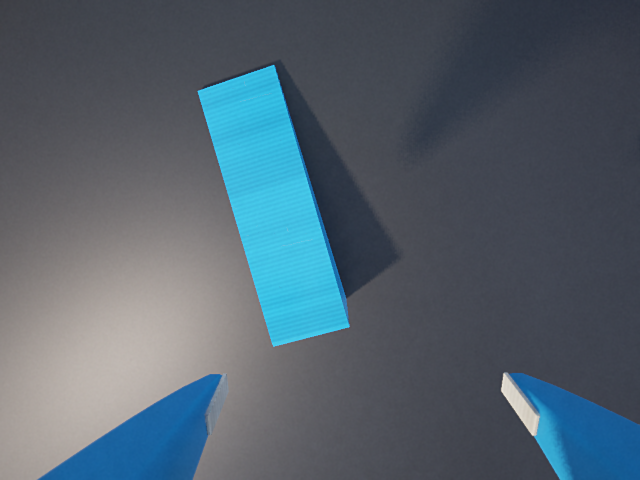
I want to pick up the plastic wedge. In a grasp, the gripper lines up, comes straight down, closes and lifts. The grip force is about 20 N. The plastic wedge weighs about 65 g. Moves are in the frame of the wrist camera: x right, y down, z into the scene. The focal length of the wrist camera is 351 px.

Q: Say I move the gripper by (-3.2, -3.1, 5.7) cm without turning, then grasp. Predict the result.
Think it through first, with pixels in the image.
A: Open fingertips: (193, 269) and (371, 267)
Their height above the table: 1.7 cm
Way in: clear.
The fingers overlap it by 0.9 cm from their tips.
Width at the pads: 3.8 cm
Once gripped, the pads press on it about 10° from head-on.
Weight: about 65 g
Center of mass: (286, 238), 1.3 cm horizontally from the middle of where it's gripped
The pads can hold that.
Answer: It's held firmly, and lifts cleanly.
